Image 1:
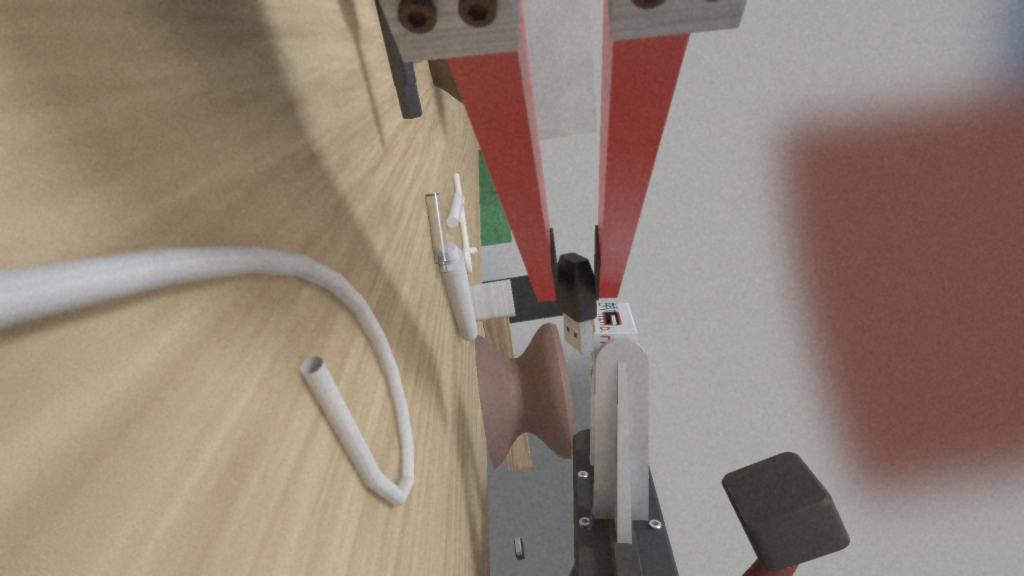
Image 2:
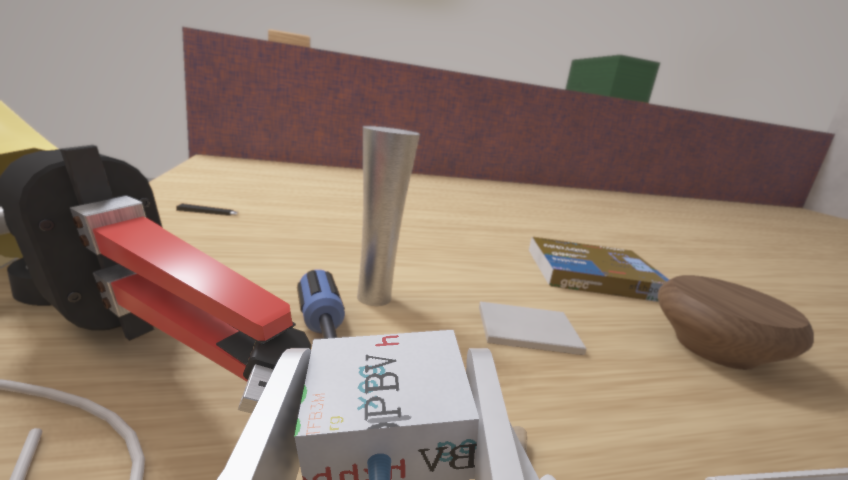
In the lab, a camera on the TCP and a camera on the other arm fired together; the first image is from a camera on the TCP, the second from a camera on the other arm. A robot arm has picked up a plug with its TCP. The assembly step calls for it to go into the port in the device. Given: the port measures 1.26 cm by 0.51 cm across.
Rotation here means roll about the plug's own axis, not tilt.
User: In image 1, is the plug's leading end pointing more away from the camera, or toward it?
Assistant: away
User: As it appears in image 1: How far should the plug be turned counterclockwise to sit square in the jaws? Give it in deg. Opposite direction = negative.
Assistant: -27.7
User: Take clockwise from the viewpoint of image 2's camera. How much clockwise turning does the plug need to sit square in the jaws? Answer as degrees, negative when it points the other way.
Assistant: -27.7
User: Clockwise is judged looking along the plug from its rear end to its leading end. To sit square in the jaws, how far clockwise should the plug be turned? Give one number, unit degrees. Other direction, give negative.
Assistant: 27.7
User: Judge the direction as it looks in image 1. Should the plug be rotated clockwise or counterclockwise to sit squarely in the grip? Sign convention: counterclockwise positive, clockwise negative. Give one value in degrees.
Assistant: -27.7
